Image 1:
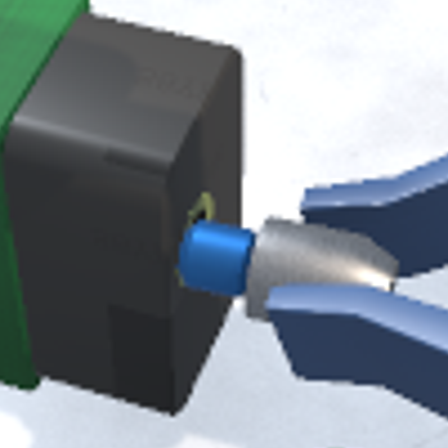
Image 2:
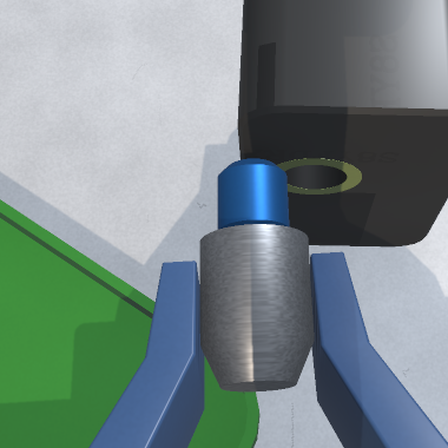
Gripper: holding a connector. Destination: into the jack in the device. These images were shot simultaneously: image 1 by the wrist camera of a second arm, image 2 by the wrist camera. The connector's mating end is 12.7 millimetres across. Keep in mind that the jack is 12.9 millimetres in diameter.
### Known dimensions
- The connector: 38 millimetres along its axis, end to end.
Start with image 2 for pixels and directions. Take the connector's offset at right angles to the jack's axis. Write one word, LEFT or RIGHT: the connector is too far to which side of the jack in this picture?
LEFT

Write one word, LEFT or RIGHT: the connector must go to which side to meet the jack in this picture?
RIGHT

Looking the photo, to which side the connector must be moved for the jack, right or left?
Right

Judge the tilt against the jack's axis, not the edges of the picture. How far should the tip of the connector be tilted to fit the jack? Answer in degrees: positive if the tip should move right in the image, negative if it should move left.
+4°

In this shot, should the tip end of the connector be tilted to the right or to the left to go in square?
It should be tilted to the right.

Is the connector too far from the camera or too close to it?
Too close to the camera, by 10.5 mm.

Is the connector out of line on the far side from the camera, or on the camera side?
On the camera side, 10.5 mm.
